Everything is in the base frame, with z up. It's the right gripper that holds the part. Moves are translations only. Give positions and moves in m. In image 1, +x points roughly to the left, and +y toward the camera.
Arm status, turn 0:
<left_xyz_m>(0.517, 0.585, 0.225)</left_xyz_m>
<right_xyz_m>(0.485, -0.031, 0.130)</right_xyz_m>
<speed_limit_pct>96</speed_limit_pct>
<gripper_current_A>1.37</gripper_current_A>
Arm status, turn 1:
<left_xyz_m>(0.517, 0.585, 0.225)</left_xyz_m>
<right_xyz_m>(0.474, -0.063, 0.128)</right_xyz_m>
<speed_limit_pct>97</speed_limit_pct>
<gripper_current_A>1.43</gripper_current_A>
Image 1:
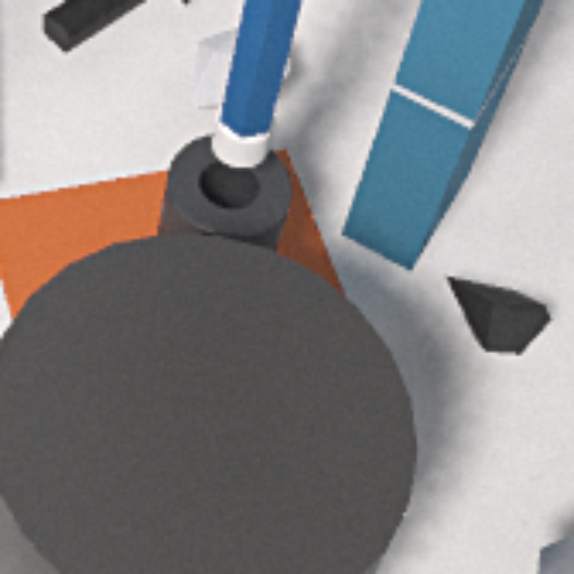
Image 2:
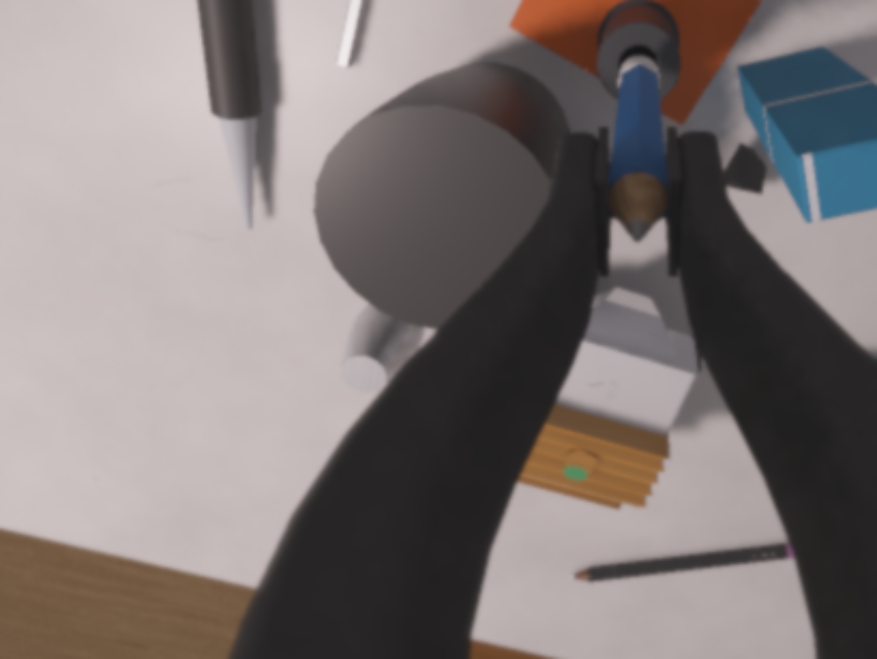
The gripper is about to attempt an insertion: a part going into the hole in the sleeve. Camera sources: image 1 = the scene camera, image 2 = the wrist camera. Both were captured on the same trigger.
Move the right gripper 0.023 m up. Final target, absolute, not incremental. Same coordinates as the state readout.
(0.474, -0.063, 0.151)
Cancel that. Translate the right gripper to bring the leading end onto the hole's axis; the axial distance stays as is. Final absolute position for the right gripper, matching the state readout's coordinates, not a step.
(0.474, -0.063, 0.128)
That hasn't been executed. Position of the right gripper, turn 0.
(0.485, -0.031, 0.130)
